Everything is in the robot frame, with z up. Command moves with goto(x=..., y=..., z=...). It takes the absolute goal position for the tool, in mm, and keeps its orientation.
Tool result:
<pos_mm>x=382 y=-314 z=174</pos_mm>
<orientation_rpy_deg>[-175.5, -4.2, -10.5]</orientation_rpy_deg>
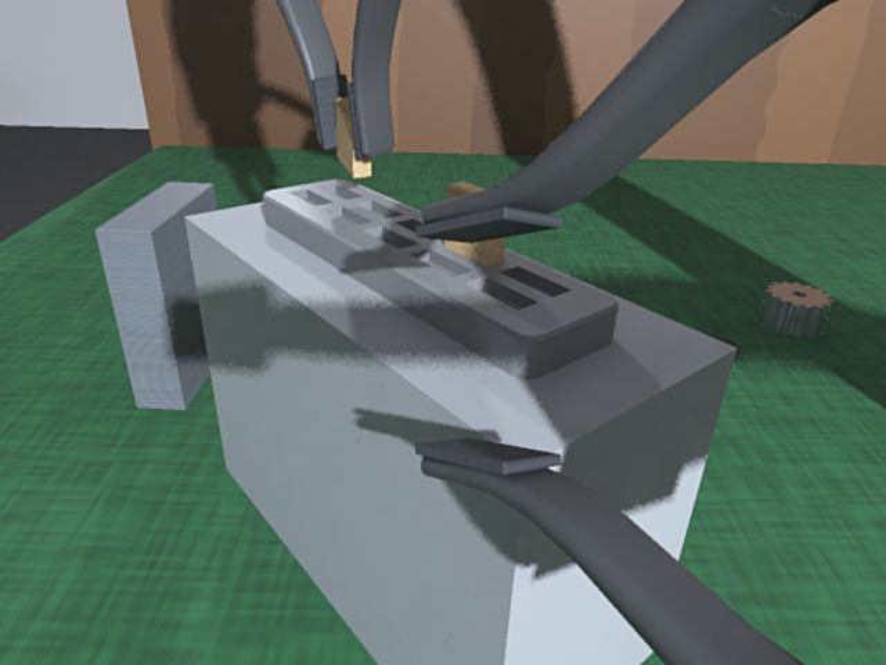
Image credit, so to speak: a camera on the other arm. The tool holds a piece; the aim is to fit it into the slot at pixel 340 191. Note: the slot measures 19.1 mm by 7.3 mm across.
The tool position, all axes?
x=382 y=-314 z=174
